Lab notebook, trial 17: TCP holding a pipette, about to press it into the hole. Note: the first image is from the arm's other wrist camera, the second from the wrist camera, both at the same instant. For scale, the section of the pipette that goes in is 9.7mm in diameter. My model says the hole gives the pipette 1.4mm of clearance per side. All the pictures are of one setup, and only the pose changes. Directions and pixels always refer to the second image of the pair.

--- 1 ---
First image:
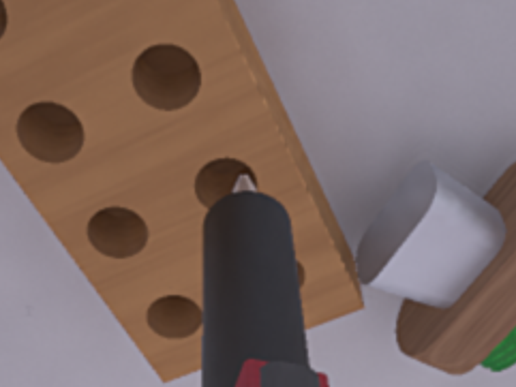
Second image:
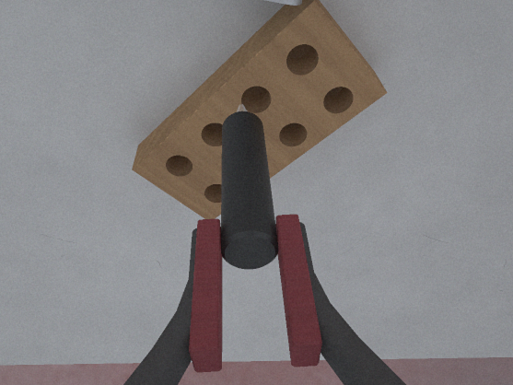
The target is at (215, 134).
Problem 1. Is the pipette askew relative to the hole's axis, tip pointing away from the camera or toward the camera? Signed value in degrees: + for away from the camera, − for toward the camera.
0.0

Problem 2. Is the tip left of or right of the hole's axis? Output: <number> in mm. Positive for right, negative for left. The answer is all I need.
11

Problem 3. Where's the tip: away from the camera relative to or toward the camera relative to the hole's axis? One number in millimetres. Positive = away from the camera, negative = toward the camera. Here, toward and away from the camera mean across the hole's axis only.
-19
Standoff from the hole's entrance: 7 mm

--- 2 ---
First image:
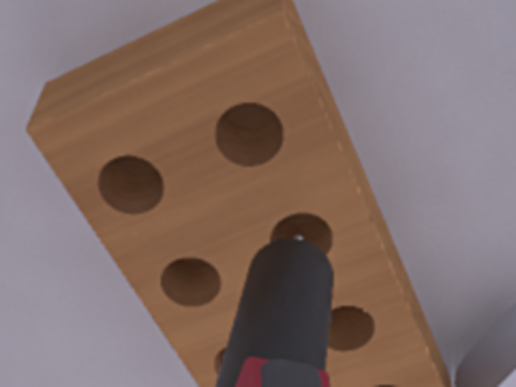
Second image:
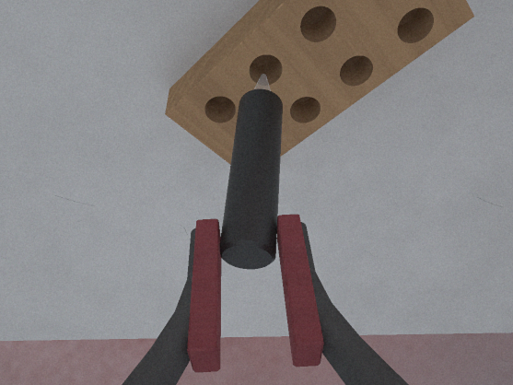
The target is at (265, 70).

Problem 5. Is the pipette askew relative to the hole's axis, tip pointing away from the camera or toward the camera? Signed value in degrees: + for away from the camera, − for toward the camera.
-8.0

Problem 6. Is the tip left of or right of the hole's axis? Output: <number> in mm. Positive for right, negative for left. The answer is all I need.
-1

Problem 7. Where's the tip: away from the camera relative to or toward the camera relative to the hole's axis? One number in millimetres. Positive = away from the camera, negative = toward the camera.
1
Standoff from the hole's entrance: 2 mm

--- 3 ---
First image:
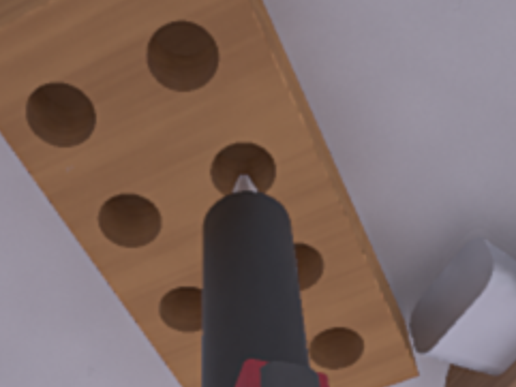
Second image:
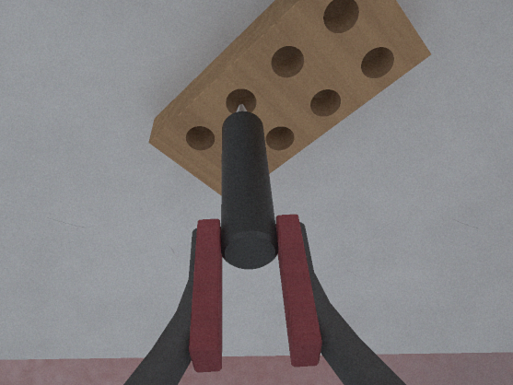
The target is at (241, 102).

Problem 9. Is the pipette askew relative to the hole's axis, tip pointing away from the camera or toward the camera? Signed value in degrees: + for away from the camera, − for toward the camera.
0.0

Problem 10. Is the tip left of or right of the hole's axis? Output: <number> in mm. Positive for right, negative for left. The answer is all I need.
0

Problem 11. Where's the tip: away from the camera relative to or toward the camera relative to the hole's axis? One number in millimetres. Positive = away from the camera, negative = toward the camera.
0
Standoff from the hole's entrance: 3 mm
